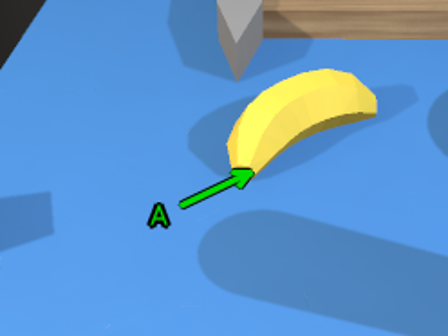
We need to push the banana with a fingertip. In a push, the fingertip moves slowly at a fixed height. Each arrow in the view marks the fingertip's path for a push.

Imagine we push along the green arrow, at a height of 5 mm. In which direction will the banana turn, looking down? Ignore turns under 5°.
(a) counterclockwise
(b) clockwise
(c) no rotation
c
